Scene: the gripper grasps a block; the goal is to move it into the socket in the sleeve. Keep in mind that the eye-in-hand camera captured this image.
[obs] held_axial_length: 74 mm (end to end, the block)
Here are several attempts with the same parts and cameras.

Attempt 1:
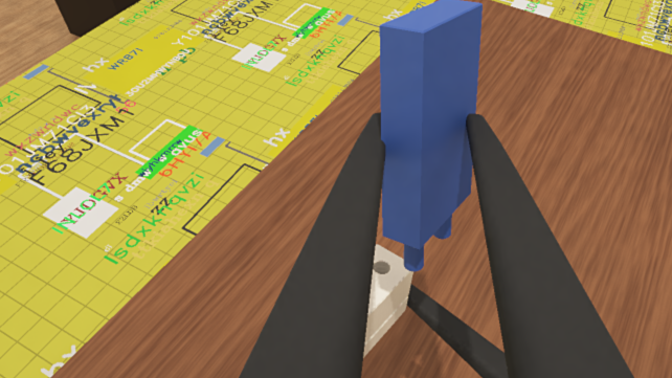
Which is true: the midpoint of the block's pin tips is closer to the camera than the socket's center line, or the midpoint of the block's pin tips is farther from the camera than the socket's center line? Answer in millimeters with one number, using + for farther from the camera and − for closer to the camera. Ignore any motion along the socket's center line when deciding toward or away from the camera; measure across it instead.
-6.0
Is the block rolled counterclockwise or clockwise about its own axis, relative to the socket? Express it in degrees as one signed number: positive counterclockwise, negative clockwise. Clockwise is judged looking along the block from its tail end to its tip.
+2
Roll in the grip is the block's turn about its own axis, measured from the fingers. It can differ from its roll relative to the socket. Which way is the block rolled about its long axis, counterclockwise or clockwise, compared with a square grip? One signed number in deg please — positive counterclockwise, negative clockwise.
-29

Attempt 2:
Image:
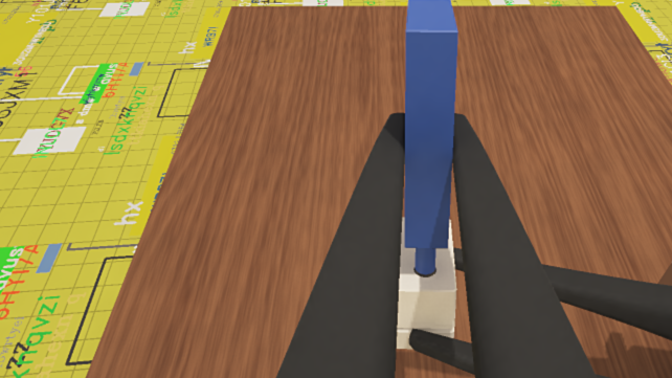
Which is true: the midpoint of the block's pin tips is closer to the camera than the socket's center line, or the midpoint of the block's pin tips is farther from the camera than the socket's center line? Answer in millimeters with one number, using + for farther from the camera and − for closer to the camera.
0.0
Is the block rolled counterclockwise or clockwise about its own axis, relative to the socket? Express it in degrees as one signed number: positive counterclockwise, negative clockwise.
0
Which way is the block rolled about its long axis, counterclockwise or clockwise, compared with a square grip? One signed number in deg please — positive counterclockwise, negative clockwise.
0

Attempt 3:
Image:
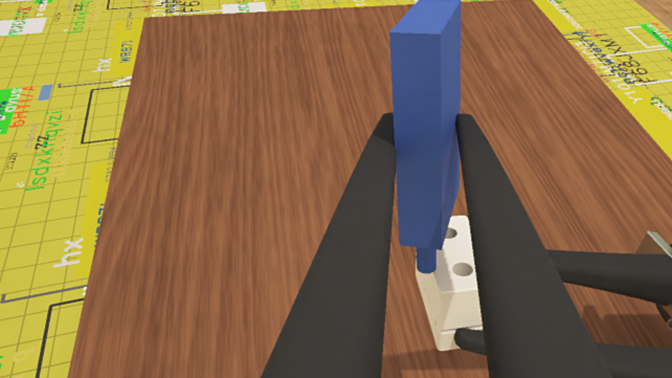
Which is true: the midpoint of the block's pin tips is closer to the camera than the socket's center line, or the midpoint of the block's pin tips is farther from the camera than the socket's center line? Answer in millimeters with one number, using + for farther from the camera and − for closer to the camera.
-1.4
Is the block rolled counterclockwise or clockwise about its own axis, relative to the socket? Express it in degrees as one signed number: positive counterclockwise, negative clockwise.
-24
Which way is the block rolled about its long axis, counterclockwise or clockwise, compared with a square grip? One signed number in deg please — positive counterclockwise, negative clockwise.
-12

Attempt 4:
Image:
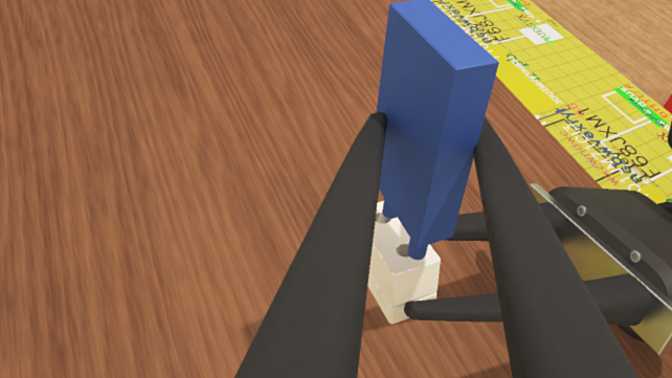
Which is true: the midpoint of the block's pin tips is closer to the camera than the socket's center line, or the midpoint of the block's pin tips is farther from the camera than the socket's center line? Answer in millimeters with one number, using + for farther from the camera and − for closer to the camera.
-8.7
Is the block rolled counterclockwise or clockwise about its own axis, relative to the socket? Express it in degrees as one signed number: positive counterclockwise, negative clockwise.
+2
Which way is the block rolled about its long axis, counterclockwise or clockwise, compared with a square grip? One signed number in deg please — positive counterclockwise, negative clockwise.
+29

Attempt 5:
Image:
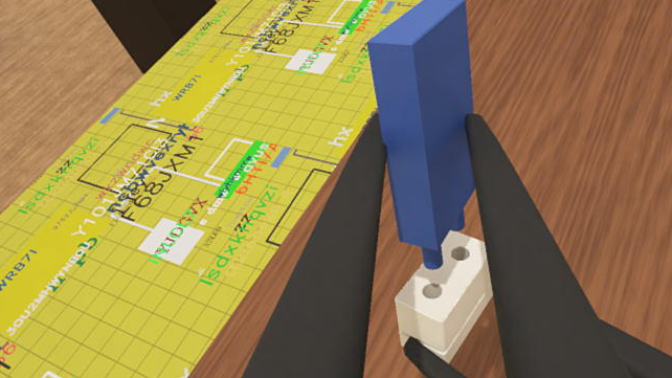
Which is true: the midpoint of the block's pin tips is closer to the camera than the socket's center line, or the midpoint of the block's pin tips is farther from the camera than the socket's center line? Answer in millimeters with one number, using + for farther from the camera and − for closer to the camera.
-0.1
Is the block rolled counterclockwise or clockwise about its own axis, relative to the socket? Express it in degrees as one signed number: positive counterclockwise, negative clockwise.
+8
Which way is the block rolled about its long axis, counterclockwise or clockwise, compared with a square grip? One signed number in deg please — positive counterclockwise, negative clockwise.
-25
